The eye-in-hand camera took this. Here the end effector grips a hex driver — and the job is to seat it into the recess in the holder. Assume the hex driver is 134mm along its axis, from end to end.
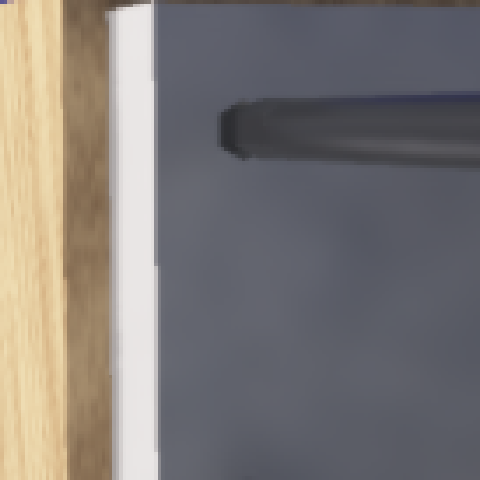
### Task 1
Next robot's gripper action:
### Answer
It's lined up and straight, so slide it straight in.
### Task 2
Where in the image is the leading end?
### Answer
(256, 128)
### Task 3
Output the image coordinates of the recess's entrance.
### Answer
(244, 130)
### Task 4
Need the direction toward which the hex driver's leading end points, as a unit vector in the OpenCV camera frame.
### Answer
[-0.37, -0.01, 0.93]
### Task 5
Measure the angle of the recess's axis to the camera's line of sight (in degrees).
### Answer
19°
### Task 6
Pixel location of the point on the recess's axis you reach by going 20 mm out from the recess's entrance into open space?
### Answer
(325, 131)
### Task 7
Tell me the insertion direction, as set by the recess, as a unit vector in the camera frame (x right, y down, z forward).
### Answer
[-0.37, -0.01, 0.93]
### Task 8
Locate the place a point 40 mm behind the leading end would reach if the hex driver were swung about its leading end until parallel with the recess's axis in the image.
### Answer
(447, 130)
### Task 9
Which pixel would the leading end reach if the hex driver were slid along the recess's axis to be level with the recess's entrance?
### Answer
(244, 128)
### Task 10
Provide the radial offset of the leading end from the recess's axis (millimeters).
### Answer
0.1 mm
